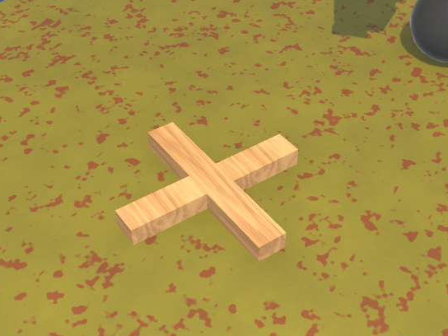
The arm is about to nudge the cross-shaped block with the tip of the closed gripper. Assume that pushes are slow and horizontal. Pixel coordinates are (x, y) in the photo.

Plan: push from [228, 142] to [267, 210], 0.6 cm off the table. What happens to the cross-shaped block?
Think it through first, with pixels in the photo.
In the photo, it goes mostly down.
The center of mass is at [211, 185].
The push's line passes right of the center of mass.
Pushing down, right of the center of mass, turns it clockwise.
Answer: It slides, and turns clockwise by about 50° (seen from above).
